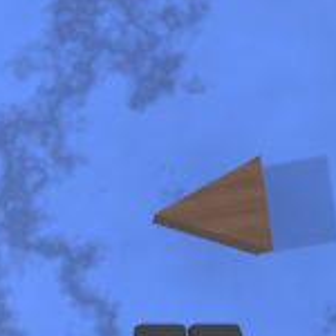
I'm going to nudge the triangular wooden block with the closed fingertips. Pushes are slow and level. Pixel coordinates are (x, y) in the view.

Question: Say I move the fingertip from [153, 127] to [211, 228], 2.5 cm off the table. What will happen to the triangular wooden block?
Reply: It slides, and turns counterclockwise by about 65° (seen from above).
